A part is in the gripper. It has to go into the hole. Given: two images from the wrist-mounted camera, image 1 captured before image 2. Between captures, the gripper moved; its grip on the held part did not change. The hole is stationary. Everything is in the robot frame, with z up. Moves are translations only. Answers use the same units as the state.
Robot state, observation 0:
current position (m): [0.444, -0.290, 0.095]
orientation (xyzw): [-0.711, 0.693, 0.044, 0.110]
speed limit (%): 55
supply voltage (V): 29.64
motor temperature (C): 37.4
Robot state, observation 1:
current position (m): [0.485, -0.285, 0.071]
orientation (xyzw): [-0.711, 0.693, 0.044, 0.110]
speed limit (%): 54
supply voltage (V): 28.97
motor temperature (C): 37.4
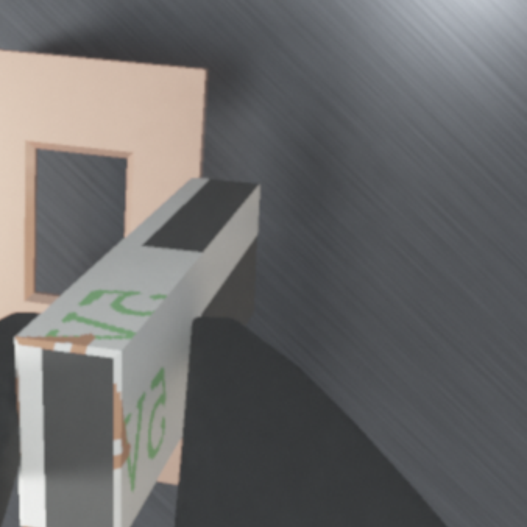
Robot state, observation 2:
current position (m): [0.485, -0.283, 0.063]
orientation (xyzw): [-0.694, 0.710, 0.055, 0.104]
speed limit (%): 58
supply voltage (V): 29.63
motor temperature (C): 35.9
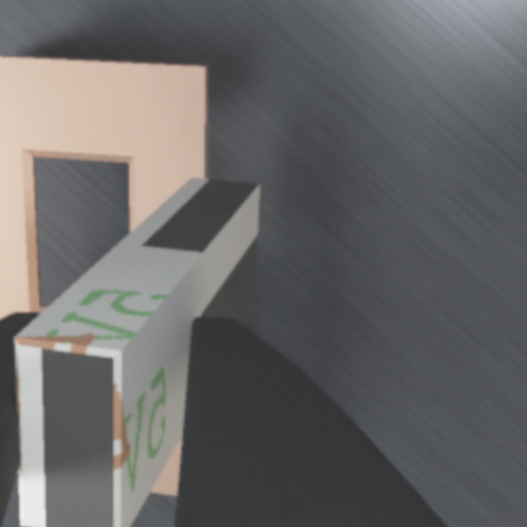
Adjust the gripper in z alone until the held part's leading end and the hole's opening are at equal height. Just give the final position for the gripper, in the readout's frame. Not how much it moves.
[0.485, -0.283, 0.053]

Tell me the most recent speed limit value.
58%

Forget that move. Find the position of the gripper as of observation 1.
[0.485, -0.285, 0.071]

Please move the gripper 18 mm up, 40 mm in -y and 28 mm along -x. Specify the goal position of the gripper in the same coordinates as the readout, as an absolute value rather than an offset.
[0.457, -0.323, 0.081]
